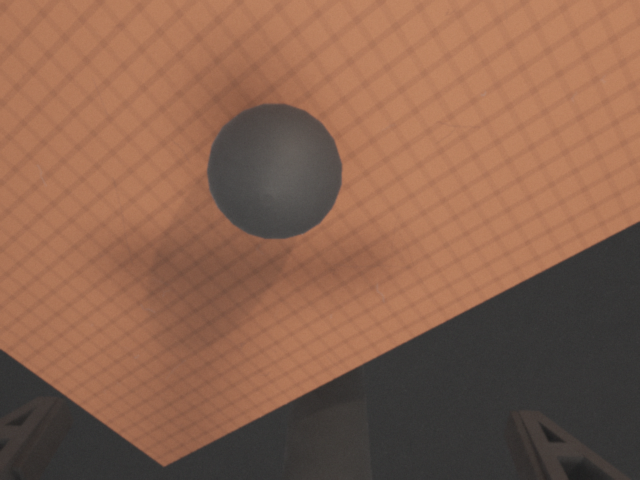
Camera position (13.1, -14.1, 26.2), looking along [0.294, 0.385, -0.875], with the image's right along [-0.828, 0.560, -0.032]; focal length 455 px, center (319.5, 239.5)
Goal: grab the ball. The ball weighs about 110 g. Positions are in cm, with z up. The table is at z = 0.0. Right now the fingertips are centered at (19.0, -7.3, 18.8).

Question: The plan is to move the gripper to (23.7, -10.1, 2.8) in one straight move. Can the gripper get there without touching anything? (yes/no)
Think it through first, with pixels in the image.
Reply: Path of the gripper's tip: (285, 415) to (215, 179)
Height above the table: 18.8 cm to 2.8 cm
After 13.9 cm, a finger hits the ball at (327, 197).
Answer: no

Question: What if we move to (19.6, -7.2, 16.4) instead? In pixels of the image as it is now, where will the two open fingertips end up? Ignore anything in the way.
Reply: (101, 352) and (460, 361)

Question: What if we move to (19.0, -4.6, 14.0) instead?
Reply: (197, 346) and (492, 353)

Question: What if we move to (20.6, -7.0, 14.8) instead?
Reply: (106, 336) and (422, 344)
